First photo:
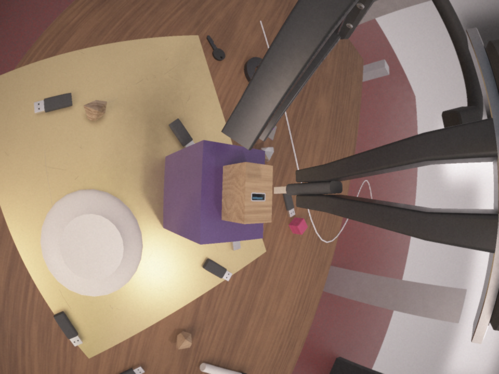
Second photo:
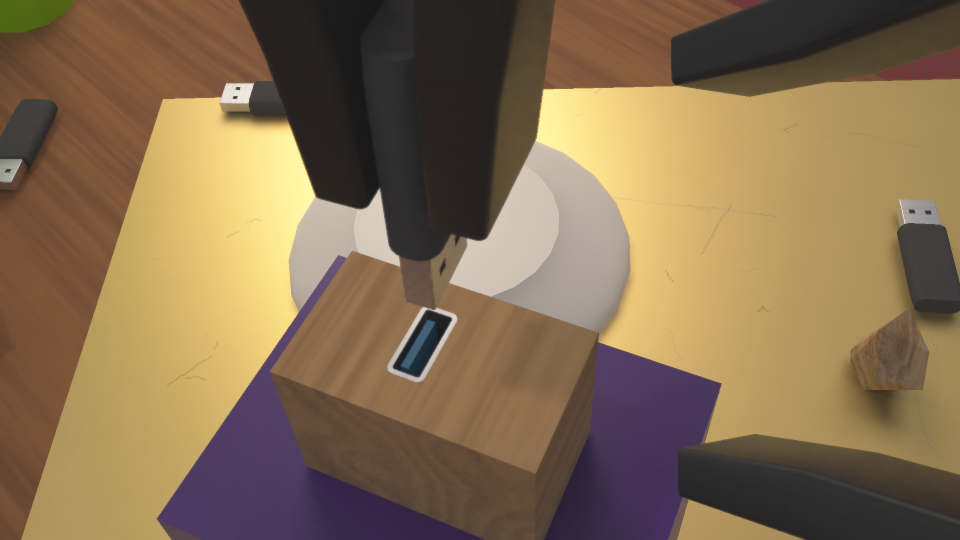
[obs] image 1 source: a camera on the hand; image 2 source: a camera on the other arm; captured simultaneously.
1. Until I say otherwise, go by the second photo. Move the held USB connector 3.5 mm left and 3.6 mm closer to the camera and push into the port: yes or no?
No. That move goes the wrong way. Twist the held USB connector 3 degrees clockwise, as seen from its rear end. Shift the held USB connector 3.5 mm left and 3.6 mm farther from the camera. Then push it straight in.
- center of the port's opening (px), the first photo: (258, 196)
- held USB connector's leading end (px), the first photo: (279, 190)
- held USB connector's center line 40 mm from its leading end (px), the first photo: (330, 187)
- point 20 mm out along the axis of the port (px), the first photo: (277, 197)
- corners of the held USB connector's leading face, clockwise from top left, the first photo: (273, 187), (285, 186), (286, 193), (273, 193)
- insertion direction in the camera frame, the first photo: [-0.61, 0.01, 0.79]
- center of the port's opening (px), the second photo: (422, 342)
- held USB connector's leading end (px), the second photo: (437, 273)
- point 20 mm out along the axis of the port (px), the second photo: (410, 262)
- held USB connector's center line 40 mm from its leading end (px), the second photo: (414, 44)
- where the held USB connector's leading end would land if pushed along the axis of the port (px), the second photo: (447, 358)
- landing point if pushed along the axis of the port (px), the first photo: (259, 190)
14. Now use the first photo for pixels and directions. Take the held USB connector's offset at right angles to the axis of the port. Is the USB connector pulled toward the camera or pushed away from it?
pushed
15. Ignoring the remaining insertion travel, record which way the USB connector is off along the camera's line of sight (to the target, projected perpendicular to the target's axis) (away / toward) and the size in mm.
Away, 1.3 mm
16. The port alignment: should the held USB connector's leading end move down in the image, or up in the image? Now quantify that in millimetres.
down, 4.8 mm
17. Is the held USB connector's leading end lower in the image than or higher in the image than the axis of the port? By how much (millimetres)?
higher, 4.8 mm
